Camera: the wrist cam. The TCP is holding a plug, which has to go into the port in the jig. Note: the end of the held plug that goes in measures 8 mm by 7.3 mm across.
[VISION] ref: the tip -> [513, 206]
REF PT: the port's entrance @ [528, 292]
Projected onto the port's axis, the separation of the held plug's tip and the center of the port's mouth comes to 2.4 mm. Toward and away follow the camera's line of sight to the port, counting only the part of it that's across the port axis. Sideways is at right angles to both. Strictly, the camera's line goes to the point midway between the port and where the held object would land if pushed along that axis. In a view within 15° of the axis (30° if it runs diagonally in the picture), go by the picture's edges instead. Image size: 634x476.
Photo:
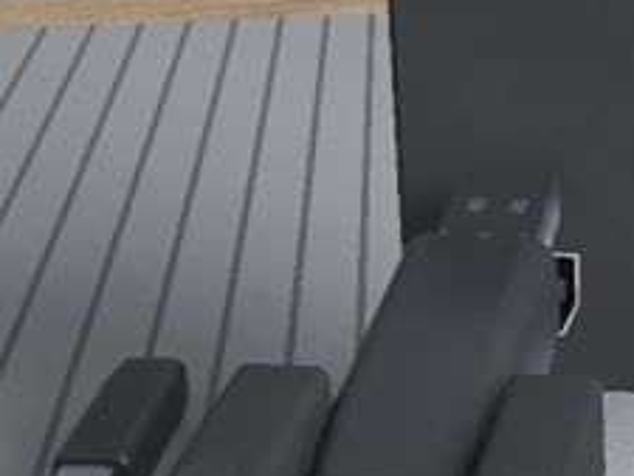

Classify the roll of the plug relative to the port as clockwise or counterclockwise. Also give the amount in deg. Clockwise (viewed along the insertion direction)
counterclockwise, 1.4°
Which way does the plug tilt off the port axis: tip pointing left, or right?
left
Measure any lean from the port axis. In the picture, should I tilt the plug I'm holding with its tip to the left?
No
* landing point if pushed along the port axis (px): [519, 193]
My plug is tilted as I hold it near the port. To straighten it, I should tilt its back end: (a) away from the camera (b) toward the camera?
b
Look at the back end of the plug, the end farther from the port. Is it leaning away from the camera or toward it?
Away
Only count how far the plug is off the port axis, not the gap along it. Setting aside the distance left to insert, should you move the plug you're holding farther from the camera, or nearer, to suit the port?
Farther
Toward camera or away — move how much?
9.1 mm away from the camera.
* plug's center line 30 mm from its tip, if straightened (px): [425, 409]
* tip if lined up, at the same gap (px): [523, 306]
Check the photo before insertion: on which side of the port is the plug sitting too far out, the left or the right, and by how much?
The left, 4.0 mm
